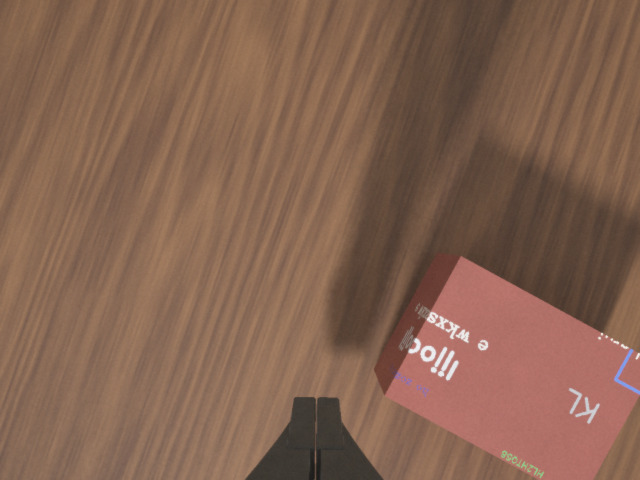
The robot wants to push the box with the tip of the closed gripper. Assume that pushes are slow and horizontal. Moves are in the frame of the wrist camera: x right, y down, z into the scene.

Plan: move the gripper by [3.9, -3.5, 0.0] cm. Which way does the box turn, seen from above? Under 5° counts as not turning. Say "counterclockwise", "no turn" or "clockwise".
clockwise

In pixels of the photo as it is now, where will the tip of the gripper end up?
[452, 309]
